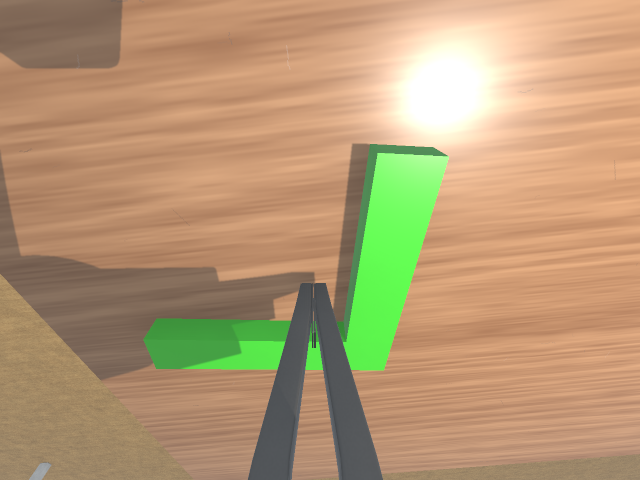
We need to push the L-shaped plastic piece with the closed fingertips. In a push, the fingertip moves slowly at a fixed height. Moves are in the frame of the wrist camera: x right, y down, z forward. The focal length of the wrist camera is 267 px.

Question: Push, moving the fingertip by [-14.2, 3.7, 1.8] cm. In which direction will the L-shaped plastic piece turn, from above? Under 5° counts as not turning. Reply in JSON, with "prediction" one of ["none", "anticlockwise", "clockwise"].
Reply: {"prediction": "none"}
